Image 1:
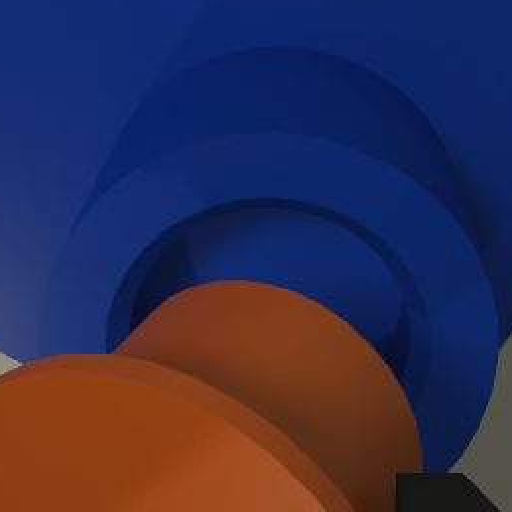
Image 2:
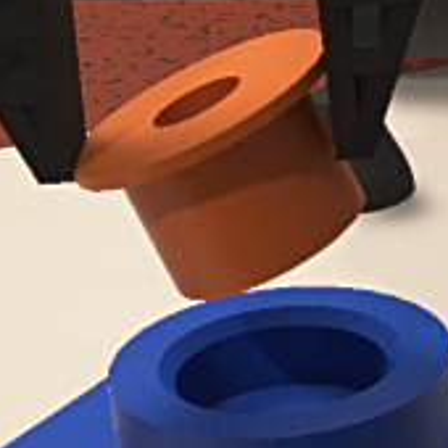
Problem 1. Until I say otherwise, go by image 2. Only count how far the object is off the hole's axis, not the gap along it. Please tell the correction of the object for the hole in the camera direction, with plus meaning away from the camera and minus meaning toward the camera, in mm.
-2.1 mm

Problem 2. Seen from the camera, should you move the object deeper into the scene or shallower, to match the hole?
Shallower

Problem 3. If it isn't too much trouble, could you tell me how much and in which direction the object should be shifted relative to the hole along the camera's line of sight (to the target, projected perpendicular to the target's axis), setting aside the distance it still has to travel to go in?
2.1 mm toward the camera

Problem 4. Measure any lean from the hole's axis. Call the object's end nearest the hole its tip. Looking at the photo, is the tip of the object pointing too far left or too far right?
It's pointing too far right.

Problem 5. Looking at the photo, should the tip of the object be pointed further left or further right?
It should be pointed further left.

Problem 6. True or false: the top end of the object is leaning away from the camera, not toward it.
True
